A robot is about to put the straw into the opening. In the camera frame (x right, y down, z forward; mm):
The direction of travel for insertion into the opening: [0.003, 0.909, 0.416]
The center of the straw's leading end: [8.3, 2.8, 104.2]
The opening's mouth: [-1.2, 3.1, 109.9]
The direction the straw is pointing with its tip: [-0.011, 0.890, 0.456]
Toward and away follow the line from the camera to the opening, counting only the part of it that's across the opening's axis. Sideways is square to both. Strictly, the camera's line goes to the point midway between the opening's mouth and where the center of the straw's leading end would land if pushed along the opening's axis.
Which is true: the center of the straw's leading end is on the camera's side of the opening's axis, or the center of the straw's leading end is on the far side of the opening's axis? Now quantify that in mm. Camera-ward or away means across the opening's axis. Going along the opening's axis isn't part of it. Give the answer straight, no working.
Camera's side, 4.7 mm

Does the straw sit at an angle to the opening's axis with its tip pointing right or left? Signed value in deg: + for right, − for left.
-1

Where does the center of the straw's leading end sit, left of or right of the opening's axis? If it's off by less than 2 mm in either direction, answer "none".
Right

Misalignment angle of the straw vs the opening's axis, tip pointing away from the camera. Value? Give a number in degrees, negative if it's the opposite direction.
+2
